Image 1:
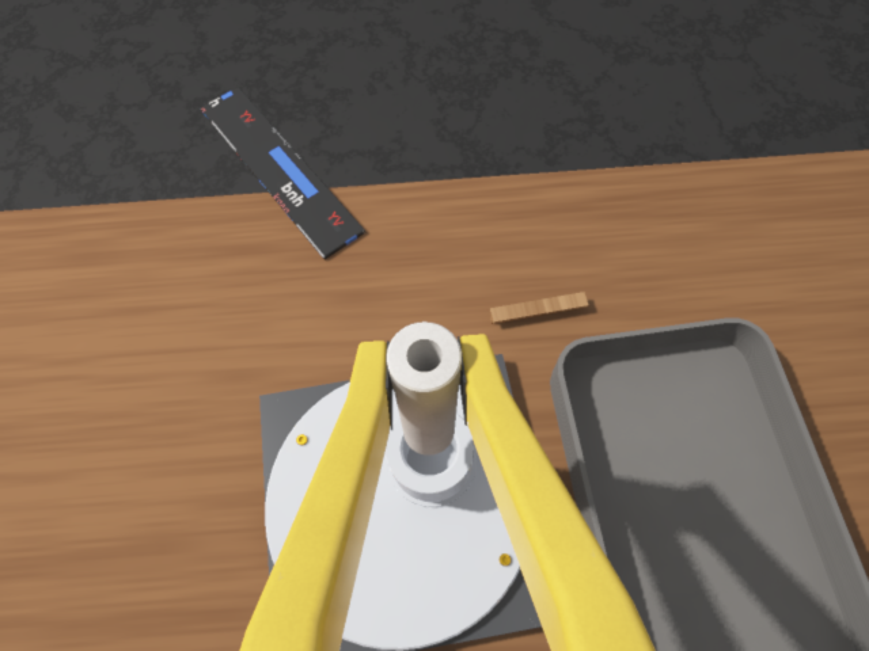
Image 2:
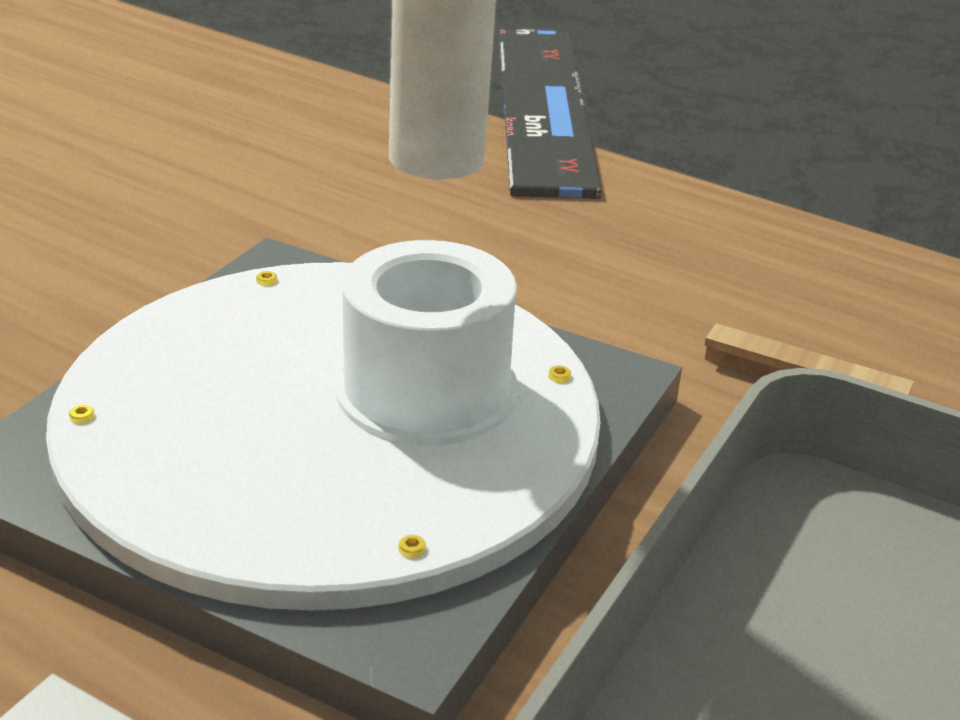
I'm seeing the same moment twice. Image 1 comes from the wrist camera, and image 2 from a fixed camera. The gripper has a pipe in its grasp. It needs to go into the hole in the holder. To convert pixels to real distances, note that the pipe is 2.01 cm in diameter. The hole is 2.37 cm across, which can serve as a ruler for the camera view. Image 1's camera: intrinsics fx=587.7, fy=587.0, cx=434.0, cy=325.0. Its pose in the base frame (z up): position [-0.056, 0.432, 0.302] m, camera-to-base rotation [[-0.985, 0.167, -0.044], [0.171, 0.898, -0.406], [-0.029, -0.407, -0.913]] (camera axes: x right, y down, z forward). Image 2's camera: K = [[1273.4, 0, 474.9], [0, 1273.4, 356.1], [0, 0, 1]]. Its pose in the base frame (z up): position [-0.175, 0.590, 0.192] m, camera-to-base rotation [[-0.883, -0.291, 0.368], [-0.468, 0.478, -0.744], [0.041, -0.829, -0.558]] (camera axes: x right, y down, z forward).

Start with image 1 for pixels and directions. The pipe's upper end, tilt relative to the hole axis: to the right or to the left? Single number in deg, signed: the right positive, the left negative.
1
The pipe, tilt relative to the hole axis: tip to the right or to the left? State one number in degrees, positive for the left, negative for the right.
1
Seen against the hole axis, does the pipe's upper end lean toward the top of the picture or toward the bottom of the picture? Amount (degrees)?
0 degrees
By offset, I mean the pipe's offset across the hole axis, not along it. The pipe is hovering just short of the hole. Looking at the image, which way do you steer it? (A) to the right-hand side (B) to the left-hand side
B
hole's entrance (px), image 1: (429, 447)
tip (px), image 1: (429, 429)
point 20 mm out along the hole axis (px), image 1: (427, 436)
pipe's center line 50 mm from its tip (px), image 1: (426, 388)
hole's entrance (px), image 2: (429, 281)
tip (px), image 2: (436, 157)
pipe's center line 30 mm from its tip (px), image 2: (443, 18)
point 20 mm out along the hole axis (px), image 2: (431, 201)
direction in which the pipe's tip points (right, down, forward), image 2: [-0.06, 0.82, 0.56]
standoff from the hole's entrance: 3.03 cm
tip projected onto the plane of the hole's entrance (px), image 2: (433, 282)
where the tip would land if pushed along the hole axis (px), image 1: (431, 446)
